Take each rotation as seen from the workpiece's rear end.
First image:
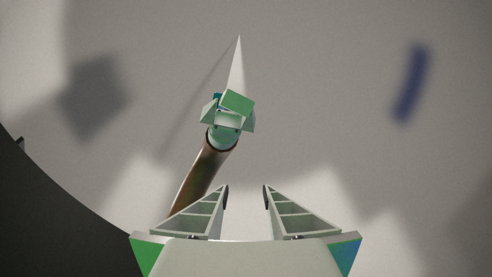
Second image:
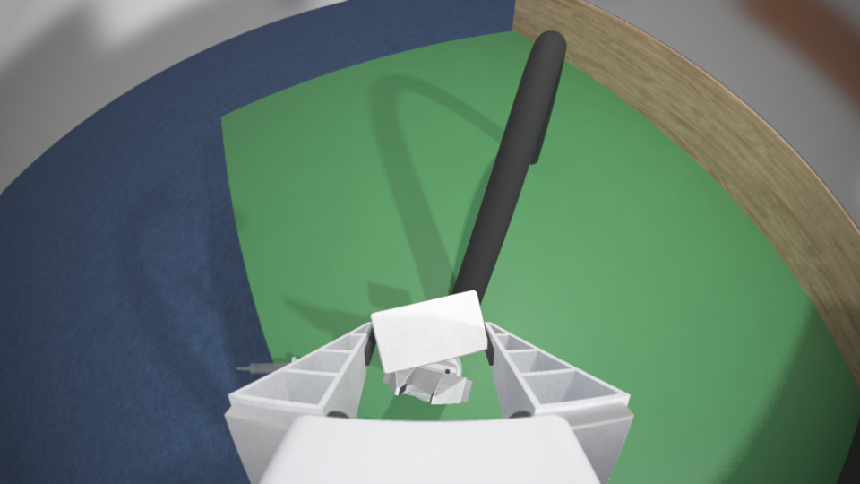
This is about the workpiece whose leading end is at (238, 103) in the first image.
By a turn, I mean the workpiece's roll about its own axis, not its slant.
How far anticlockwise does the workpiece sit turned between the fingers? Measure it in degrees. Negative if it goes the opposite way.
13
